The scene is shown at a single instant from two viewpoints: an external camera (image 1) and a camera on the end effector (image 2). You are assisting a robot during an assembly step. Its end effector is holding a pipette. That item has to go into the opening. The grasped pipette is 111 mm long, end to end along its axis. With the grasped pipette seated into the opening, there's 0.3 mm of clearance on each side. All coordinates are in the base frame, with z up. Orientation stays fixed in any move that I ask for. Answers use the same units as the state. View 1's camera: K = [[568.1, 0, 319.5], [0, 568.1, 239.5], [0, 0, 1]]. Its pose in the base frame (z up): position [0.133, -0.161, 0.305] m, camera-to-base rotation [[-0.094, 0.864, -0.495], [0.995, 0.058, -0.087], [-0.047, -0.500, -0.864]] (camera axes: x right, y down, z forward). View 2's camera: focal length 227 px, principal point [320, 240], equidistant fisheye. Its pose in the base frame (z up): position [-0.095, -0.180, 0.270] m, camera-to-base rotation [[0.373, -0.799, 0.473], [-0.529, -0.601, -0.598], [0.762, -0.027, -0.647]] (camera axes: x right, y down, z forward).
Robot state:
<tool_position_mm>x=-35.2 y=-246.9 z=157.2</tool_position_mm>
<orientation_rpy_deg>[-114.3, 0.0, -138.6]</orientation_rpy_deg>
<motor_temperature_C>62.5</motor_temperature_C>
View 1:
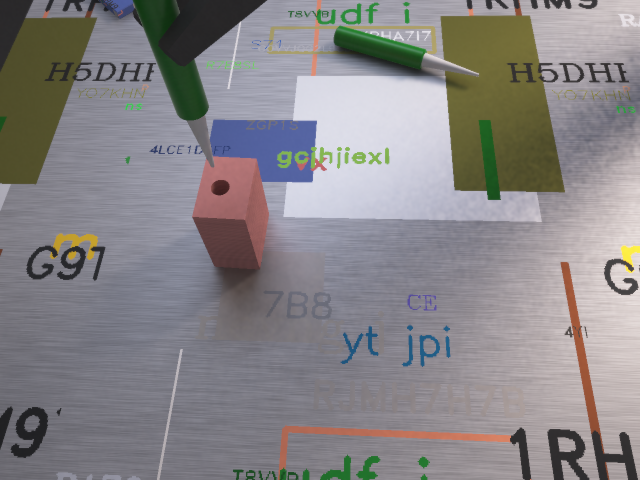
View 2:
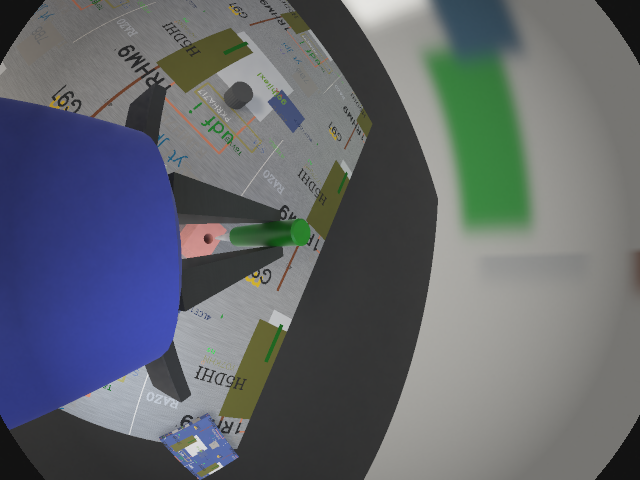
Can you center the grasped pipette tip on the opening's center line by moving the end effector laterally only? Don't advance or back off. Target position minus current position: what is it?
x=0.1 y=0.1 z=0.0

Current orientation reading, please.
[-114.3, 0.0, -138.6]
